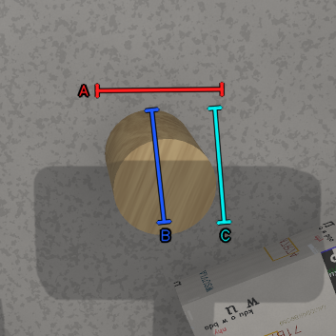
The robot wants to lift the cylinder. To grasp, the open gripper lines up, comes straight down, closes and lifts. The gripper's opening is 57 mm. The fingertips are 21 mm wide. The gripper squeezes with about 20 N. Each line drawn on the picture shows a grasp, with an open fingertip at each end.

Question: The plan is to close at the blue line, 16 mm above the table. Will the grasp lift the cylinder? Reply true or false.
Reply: true
